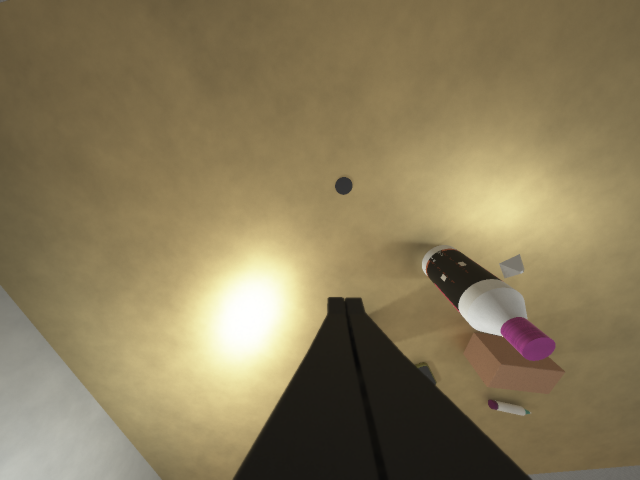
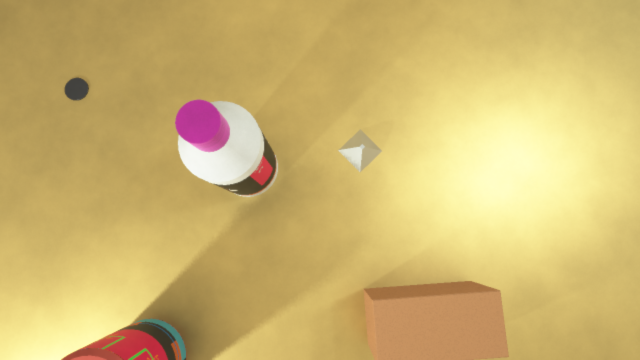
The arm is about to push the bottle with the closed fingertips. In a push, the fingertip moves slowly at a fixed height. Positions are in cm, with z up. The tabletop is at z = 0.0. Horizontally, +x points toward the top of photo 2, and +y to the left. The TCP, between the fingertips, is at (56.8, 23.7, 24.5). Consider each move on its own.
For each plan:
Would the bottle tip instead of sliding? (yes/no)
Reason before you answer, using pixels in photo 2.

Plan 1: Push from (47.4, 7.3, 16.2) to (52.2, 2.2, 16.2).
Center of mass: (234, 154)
Path: (140, 183) to (223, 109)
The push is 16.2 cm up, and the edge of the base is 3.1 cm past the center of mass.
Tipping takes table friction over about 0.2, and most tables have more.
Answer: yes

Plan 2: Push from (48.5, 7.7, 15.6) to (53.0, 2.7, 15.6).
Center of mass: (234, 154)
Path: (140, 168) to (218, 102)
The push is 15.6 cm up, and the edge of the base is 3.1 cm past the center of mass.
Tipping takes table friction over about 0.2, and most tables have more.
Answer: yes
